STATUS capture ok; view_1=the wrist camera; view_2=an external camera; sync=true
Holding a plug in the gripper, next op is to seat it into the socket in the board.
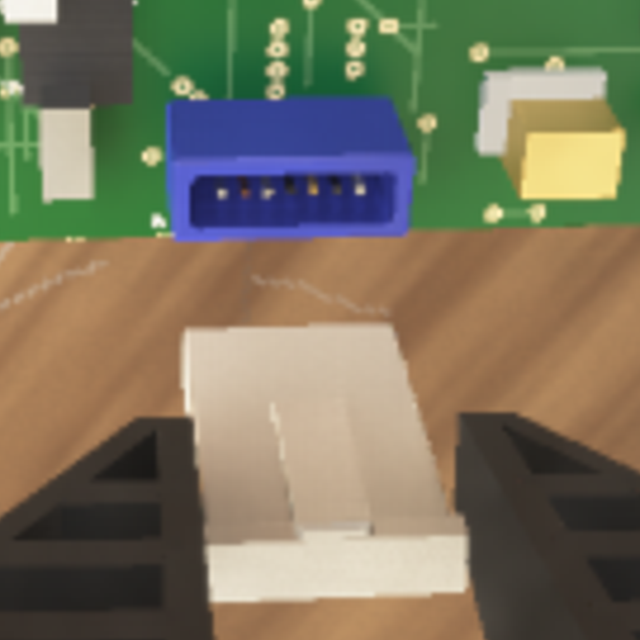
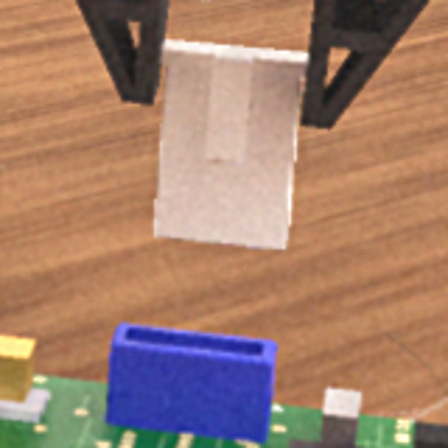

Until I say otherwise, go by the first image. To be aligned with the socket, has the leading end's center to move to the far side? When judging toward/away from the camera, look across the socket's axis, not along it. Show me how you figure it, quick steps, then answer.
The first image: leading end at (286, 347), socket at (293, 200)
The second image: leading end at (220, 239), socket at (194, 341)
Let g be the gap along the axis, d the offset away from the first image's camera, and s the offset to the right in the first image
s ≈ -3.3 mm
In the first image it looks 11.3 mm out along the axis: 0.52 g + 0.85 d + 0.02 s = 11.3
In the second image it looks 13.5 mm out along the axis: 0.94 g + 0.34 d - 0.05 s = 13.5
Solving: g = 12.0 mm, d = 6.0 mm
=> No

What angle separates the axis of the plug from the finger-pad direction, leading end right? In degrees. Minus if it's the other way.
-2

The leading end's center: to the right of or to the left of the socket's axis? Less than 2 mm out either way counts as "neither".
Left

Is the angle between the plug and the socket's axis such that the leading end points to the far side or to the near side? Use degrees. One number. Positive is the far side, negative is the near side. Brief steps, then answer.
If it were straight, the plug would be seen about 36° from end-on
It's seen about 36° from end-on
Its back end leans 36 - 36 = 0°
=> 0

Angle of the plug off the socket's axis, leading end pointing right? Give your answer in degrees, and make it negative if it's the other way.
0
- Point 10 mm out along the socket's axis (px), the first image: (309, 264)
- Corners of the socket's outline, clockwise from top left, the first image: (190, 176), (397, 171), (393, 223), (189, 229)
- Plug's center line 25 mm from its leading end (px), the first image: (332, 566)
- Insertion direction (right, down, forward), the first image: [-0.07, -0.42, 0.90]
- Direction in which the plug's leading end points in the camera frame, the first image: [-0.07, -0.42, 0.90]
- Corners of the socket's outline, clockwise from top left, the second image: (128, 326), (265, 343), (261, 356), (123, 340)
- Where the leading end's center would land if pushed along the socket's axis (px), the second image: (213, 326)
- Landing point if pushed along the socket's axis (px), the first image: (269, 266)

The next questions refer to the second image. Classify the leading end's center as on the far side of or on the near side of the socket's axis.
Far side

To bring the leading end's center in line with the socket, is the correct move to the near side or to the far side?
Near side
